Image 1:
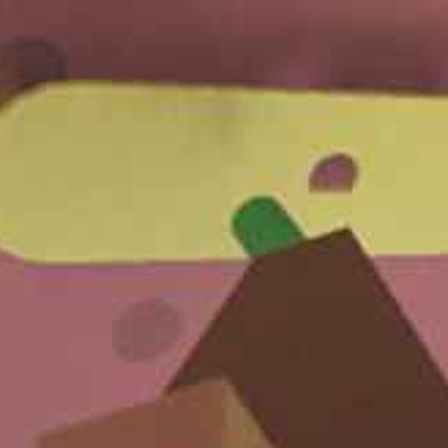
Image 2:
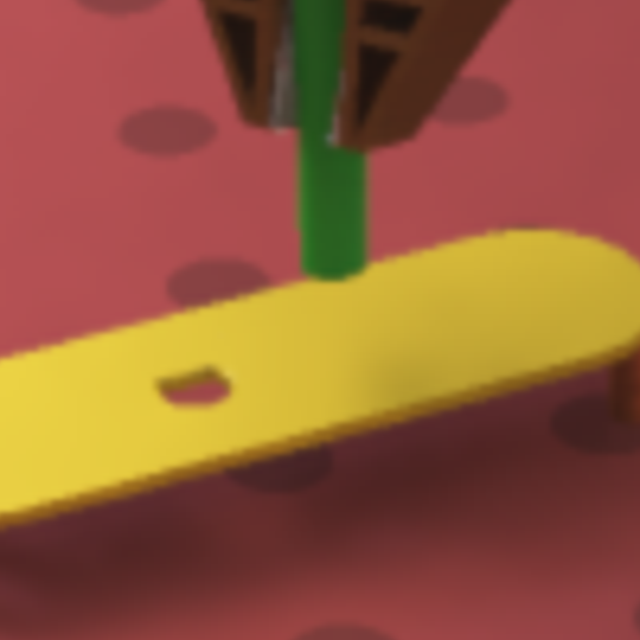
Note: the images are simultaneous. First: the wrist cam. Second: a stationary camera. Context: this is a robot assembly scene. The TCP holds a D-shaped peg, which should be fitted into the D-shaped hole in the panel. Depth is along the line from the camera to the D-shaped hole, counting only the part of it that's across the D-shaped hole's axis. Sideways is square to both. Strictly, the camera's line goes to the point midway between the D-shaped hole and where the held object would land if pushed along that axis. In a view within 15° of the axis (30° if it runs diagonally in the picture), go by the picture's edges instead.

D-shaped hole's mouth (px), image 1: (334,178)
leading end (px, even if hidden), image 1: (256,218)
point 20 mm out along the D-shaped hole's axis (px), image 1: (401,252)
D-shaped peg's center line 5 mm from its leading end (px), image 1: (270,238)
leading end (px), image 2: (332,264)
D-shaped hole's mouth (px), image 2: (195,384)
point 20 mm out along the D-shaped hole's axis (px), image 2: (189,221)
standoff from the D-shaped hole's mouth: 9.7 mm
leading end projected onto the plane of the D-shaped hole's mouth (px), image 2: (333,343)
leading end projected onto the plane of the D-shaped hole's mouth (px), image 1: (229,182)
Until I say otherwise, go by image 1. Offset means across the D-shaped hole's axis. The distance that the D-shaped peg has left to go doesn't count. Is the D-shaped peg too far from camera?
No
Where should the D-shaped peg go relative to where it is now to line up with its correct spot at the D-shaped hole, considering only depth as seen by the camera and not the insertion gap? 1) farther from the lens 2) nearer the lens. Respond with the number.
1
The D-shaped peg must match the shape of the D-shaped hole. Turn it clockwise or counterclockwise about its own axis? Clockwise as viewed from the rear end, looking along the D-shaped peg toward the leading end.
clockwise
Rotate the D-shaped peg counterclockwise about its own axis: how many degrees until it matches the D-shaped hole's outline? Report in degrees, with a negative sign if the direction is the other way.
-38
